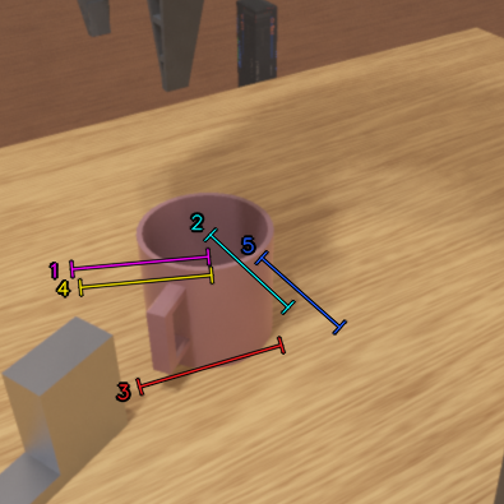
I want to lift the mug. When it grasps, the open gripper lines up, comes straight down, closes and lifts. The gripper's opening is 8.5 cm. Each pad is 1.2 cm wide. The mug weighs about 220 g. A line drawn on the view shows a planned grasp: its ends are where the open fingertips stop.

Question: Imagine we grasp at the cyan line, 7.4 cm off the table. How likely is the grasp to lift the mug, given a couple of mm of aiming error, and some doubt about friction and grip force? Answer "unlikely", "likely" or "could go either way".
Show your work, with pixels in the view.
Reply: Open fingertips: (210, 235) and (288, 307)
Way in: clear.
The fingers overlap it by 0.7 cm from their tips.
Width at the pads: 0.4 cm
Once gripped, the pads press on it about 5° from head-on.
Weight: about 220 g
Center of mass: (204, 292), 3.8 cm horizontally from the middle of where it's gripped
The pads can hold that.
Answer: likely
